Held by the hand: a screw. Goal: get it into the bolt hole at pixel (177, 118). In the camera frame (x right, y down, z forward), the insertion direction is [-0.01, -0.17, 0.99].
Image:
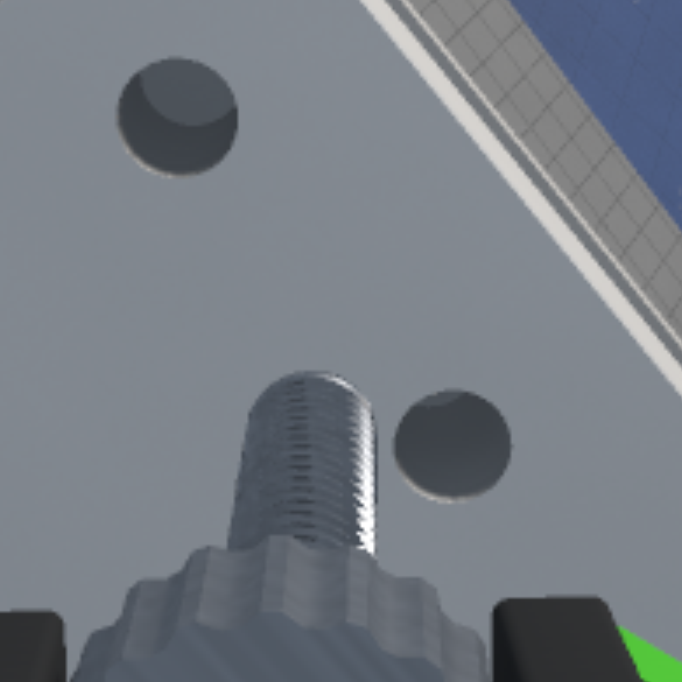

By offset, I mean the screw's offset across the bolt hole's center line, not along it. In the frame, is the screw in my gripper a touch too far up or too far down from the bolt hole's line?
down
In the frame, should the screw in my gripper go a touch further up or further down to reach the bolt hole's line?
up
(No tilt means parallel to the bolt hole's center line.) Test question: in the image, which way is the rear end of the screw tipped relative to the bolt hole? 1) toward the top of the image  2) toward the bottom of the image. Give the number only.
2
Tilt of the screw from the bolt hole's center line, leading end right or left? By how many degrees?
right, 3 degrees
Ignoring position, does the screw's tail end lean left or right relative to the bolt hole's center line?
left
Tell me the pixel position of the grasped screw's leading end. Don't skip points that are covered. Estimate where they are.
(312, 429)
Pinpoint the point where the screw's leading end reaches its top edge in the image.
(312, 369)
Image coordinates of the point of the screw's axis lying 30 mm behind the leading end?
(294, 641)
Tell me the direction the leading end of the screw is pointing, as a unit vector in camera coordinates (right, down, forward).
[0.04, -0.24, 0.97]
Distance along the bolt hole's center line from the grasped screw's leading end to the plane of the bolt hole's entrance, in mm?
Unclear when looking along the axis: probably 29 to 46 mm. A side view would settle it.
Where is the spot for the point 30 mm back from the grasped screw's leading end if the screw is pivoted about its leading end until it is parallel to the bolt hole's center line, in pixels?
(319, 606)
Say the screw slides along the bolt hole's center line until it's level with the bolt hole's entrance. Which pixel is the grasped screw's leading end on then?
(307, 302)
